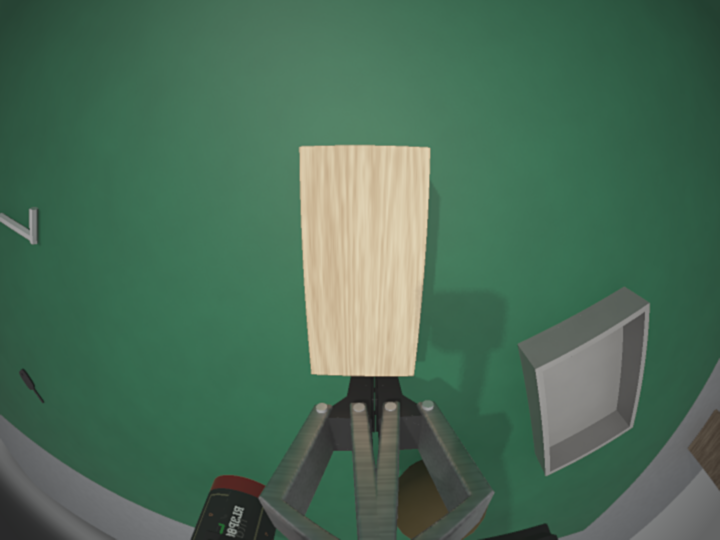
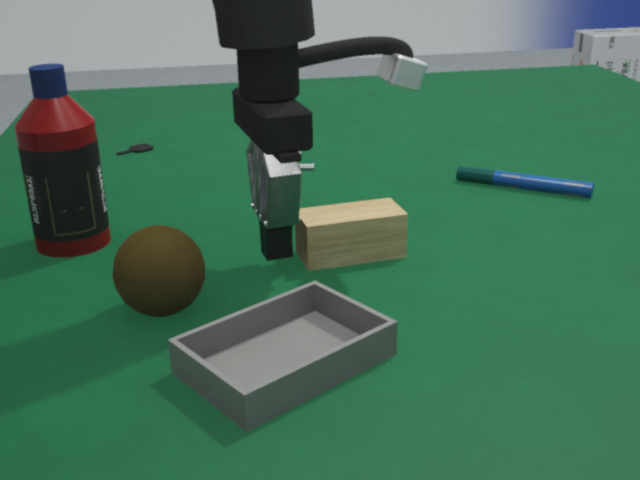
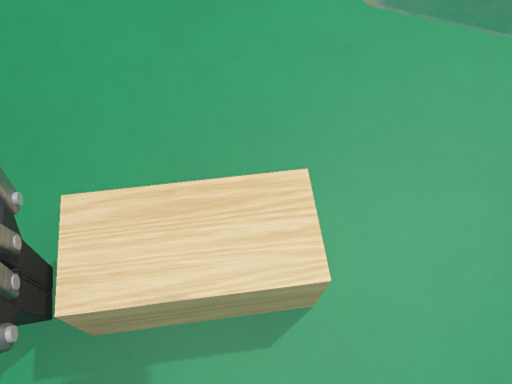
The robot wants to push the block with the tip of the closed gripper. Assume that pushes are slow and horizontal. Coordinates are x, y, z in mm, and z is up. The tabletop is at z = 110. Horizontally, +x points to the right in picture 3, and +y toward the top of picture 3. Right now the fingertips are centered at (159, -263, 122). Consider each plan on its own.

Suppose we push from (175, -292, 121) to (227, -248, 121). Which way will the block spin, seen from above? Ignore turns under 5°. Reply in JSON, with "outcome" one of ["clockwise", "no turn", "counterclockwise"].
{"outcome": "clockwise"}

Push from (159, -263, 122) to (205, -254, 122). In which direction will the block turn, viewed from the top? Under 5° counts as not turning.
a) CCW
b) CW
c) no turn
c

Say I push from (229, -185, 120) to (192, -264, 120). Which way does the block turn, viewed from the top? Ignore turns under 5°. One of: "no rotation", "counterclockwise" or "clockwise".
counterclockwise

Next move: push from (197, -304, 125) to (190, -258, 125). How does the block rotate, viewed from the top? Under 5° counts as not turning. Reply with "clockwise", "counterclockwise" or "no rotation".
clockwise

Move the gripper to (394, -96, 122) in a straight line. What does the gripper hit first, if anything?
The block

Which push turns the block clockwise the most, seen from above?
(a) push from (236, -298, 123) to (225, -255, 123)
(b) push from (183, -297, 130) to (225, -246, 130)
(b)
